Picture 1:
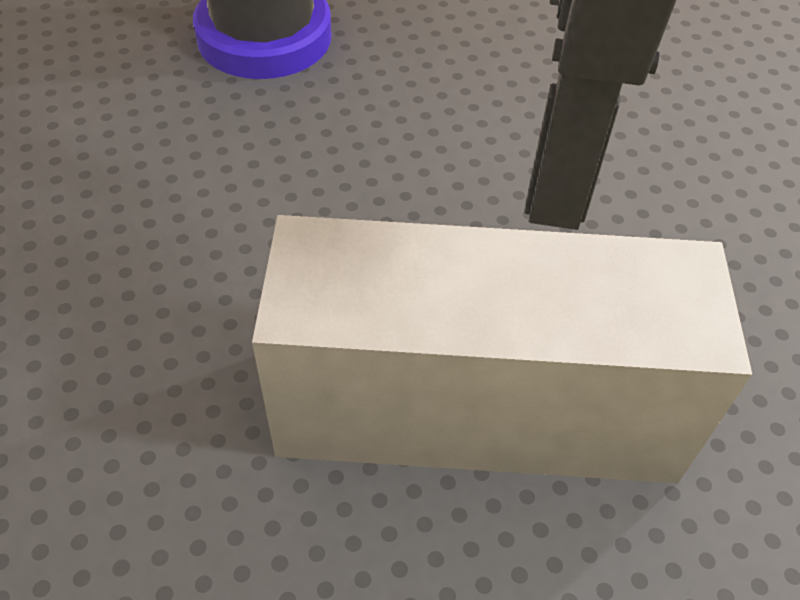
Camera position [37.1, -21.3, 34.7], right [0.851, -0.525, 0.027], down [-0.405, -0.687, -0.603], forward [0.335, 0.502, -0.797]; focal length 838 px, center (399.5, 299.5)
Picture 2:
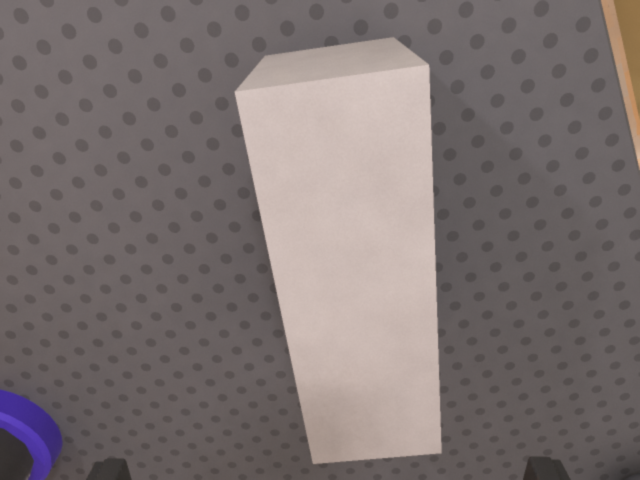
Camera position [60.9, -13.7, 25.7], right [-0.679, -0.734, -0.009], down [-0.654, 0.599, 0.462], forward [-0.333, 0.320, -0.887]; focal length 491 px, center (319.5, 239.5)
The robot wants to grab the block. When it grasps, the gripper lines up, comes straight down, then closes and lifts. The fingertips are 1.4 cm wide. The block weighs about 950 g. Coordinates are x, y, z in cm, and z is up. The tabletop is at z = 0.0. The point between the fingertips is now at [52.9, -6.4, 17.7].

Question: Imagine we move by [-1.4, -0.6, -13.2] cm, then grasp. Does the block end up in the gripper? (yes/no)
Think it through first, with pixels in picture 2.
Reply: Open fingertips: [256, 249] and [452, 246]
Their height above the table: 4.5 cm
Way in: clear.
The fingers overlap it by 4.7 cm from their tips.
Width at the pads: 6.5 cm
Once gripped, the pads press on it about 5° from head-on.
Weight: about 950 g
Center of mass: [352, 253], 0.4 cm horizontally from the middle of where it's gripped
The pads can hold that.
Answer: yes
